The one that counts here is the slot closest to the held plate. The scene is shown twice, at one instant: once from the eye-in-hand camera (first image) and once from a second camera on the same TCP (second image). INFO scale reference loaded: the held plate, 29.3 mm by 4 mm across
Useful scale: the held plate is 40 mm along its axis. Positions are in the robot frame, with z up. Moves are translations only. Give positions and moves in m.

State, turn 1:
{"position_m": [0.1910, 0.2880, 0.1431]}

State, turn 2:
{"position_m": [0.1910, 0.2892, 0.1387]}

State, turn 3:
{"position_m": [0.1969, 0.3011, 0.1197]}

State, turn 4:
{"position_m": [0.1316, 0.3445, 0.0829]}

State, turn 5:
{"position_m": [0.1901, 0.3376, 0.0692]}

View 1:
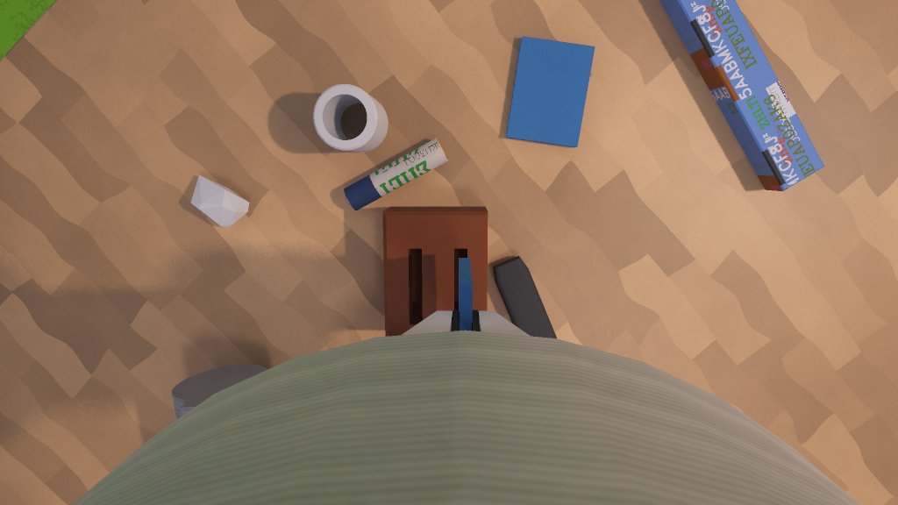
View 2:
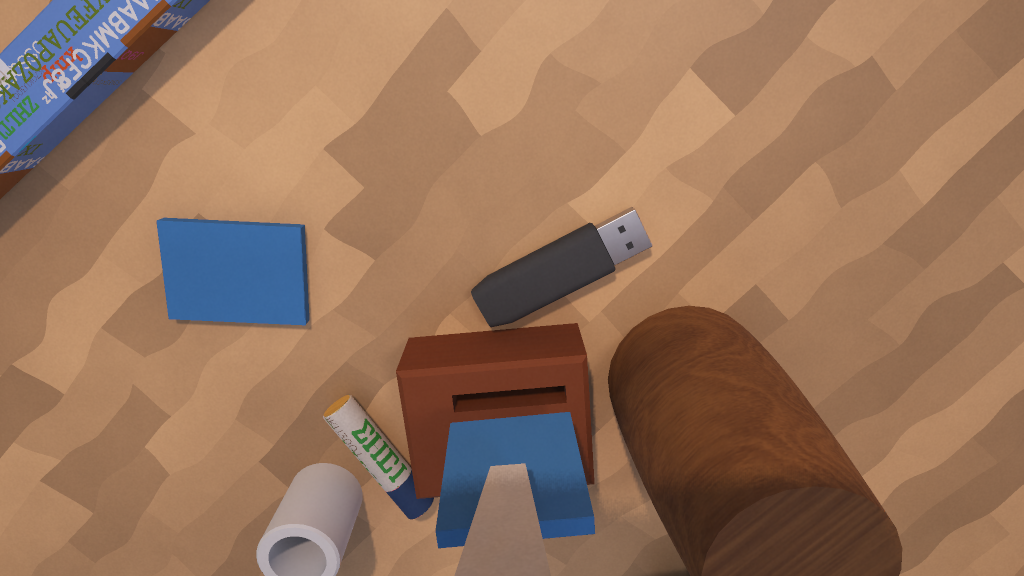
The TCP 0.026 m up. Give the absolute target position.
[0.1901, 0.3376, 0.0952]
